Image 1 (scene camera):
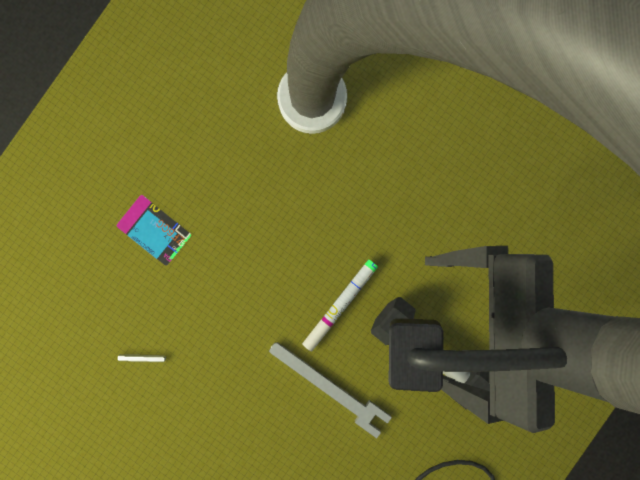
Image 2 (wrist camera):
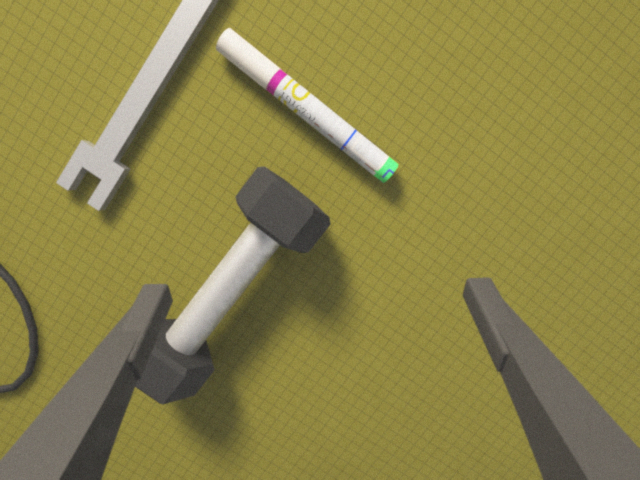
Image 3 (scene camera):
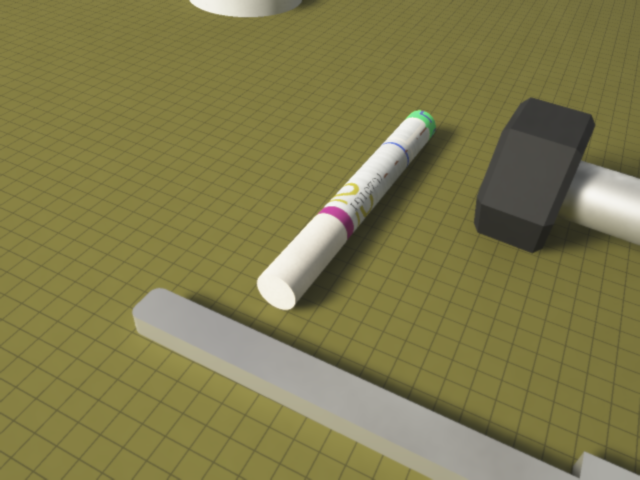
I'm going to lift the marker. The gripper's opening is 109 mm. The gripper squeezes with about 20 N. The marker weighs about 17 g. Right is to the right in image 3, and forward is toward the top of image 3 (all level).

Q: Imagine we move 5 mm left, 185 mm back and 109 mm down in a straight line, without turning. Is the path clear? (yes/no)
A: yes
